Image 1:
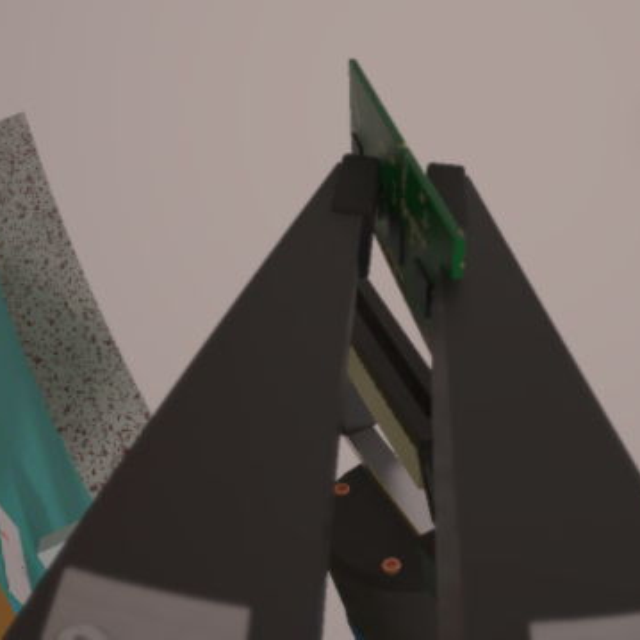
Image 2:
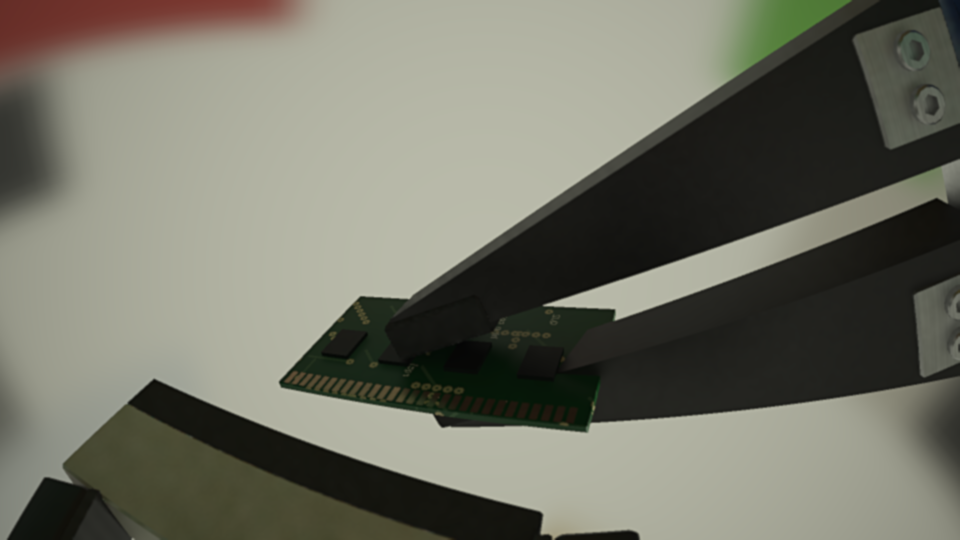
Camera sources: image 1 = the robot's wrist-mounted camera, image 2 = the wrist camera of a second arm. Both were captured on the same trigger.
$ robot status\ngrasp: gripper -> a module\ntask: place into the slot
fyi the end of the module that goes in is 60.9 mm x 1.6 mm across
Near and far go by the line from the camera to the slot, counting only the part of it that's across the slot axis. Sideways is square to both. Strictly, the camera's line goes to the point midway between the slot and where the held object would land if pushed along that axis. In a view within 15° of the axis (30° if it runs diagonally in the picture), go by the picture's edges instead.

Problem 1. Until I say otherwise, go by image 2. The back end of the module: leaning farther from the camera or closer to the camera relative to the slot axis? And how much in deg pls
0 degrees
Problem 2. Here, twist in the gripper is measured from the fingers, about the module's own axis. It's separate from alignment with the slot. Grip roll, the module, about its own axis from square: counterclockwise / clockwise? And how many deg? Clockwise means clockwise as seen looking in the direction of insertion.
counterclockwise, 20 degrees
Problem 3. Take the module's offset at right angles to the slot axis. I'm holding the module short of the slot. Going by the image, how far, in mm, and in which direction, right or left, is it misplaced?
7.9 mm, right
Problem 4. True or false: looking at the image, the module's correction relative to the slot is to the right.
False
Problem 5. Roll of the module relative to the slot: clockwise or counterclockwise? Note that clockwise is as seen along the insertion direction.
clockwise
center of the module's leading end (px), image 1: (394,271)
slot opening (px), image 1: (368,316)
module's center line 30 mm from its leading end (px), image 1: (394,150)
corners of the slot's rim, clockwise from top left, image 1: (313,238), (324,235), (442,412), (427,419)
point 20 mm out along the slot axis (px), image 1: (365,253)
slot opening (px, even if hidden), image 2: (312,464)
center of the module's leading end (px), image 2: (411,408)
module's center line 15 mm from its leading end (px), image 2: (443,357)
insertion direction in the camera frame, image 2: [-0.32, 0.47, -0.82]
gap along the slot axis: 19.6 mm
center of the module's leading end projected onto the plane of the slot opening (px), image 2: (357,492)
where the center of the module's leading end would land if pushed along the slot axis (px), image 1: (395,332)
